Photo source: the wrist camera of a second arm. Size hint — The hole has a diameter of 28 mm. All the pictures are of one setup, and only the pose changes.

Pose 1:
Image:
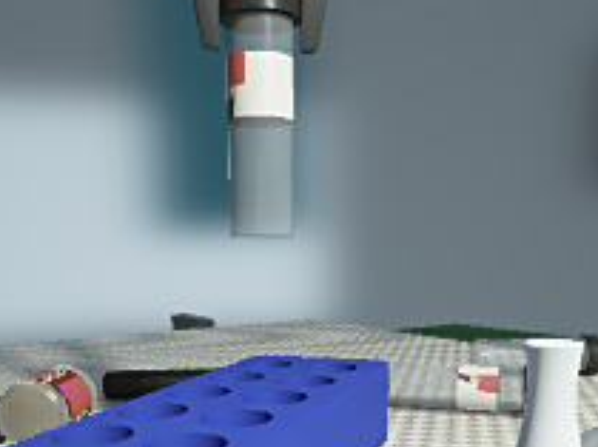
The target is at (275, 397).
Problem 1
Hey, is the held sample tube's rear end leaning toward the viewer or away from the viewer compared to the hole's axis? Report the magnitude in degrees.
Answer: 1° away
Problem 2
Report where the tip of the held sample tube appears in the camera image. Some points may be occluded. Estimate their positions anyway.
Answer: (261, 238)
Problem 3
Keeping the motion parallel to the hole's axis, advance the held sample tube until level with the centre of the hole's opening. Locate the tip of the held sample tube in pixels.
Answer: (266, 390)
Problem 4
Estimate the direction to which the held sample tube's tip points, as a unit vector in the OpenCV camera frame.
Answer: [0.00, 0.98, 0.19]

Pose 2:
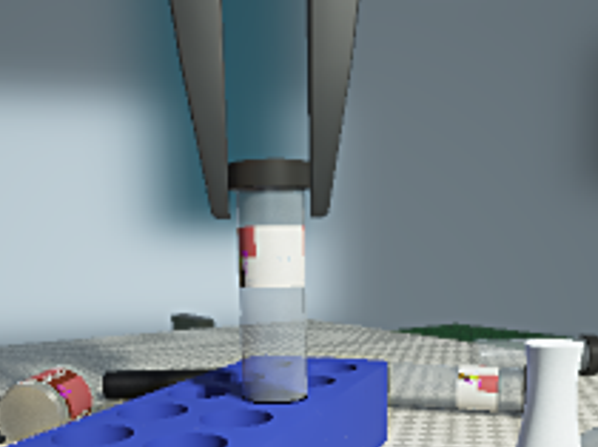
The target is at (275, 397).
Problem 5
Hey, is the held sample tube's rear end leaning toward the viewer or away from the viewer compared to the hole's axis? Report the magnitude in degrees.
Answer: 0°
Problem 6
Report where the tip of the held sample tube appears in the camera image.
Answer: (275, 397)
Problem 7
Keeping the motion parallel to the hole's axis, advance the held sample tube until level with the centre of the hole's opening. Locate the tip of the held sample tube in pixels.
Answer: (275, 397)
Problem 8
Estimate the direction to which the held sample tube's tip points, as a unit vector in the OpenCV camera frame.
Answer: [0.02, 0.98, 0.20]

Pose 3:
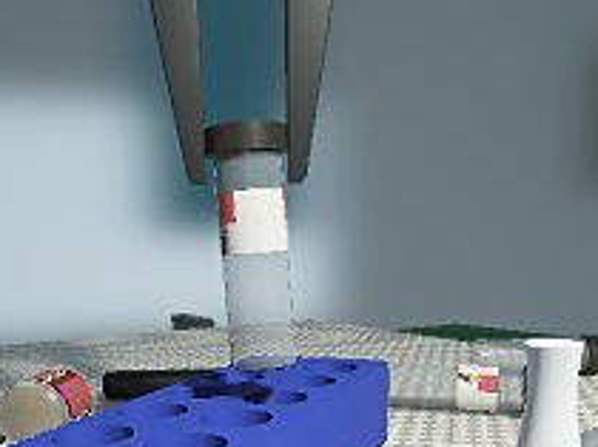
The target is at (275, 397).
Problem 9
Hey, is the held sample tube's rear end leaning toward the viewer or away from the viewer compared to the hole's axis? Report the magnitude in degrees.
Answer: 1° away
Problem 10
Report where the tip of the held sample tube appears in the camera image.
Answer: (264, 366)
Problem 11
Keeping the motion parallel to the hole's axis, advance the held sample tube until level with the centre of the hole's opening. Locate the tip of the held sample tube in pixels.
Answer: (265, 397)
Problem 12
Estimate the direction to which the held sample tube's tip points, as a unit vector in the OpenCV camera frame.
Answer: [0.07, 0.98, 0.19]

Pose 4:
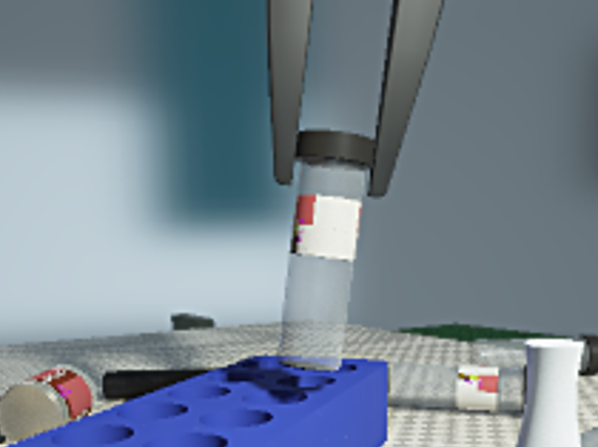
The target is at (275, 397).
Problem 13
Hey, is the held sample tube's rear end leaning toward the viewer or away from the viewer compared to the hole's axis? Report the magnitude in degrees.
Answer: 1° away
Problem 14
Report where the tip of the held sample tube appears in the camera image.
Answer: (307, 366)
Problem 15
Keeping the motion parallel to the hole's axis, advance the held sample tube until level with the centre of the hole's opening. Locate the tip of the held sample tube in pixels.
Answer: (308, 392)
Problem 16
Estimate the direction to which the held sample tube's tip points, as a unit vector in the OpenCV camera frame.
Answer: [-0.12, 0.98, 0.18]

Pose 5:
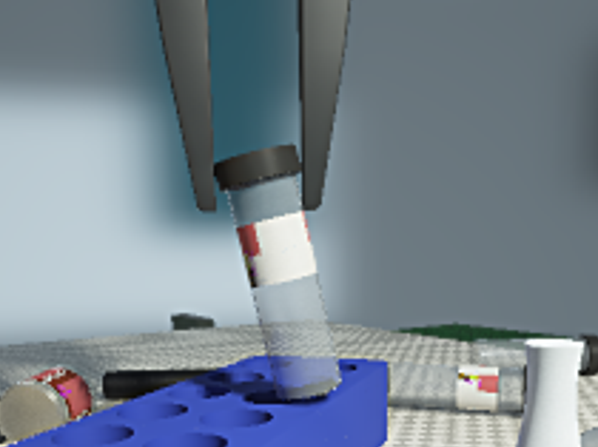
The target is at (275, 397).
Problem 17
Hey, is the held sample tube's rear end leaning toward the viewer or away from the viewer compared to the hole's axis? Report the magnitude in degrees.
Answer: 2° toward
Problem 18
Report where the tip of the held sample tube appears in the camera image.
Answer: (309, 390)
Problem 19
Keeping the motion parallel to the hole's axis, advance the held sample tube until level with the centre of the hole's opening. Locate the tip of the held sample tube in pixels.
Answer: (310, 400)
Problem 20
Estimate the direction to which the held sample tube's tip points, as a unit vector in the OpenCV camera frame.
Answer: [0.23, 0.95, 0.22]

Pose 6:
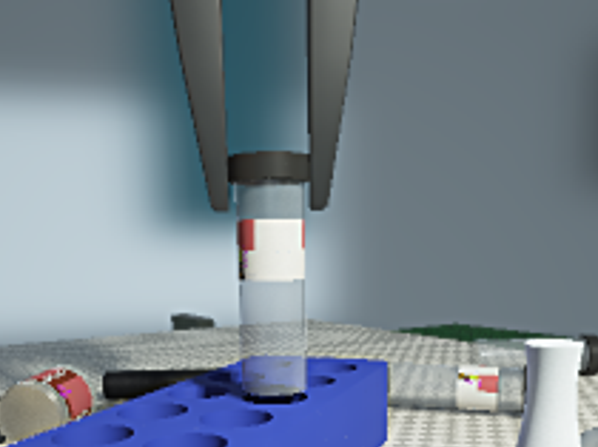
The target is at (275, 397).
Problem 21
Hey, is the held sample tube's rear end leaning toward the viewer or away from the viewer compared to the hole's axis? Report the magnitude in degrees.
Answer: 0°
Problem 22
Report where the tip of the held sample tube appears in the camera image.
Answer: (274, 390)
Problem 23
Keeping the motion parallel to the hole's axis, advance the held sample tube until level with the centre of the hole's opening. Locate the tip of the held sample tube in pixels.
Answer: (274, 397)
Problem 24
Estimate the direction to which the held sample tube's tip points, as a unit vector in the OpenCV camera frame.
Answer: [0.02, 0.98, 0.20]

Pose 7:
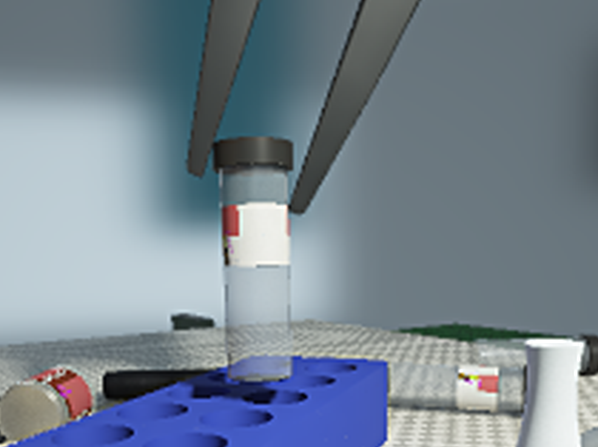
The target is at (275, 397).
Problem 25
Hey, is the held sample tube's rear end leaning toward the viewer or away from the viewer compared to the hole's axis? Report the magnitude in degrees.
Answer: 2° away
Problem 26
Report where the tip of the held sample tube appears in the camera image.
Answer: (260, 378)
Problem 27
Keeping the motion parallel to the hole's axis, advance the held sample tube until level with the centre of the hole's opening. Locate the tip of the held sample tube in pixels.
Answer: (260, 397)
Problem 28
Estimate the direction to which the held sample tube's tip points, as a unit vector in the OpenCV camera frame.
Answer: [0.03, 0.99, 0.16]
